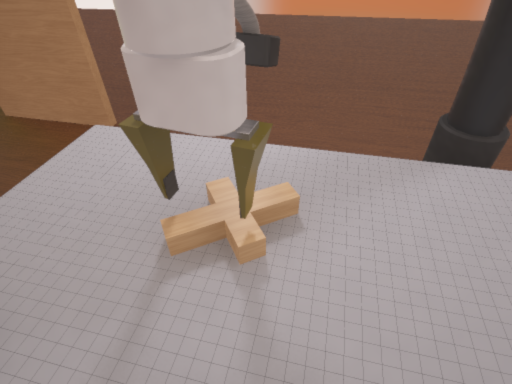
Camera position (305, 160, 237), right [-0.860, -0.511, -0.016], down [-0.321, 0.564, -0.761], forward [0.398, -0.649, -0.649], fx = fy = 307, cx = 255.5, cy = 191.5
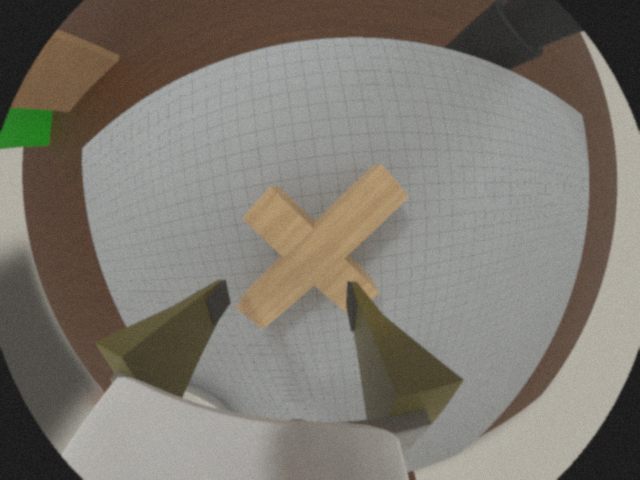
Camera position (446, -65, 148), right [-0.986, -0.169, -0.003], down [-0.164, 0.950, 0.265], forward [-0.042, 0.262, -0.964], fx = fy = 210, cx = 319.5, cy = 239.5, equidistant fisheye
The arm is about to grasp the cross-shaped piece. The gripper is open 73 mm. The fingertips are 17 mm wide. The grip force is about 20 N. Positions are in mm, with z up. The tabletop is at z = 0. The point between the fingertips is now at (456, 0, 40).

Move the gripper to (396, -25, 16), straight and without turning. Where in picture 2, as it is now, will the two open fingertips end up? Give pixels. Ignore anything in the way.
(329, 257) and (427, 255)

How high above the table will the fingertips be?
16 mm

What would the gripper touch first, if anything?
The cross-shaped piece

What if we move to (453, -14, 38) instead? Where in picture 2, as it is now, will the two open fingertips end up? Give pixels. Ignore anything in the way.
(235, 271) and (357, 271)

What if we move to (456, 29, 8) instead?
(244, 301) and (333, 303)

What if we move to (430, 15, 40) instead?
(267, 318) and (380, 316)
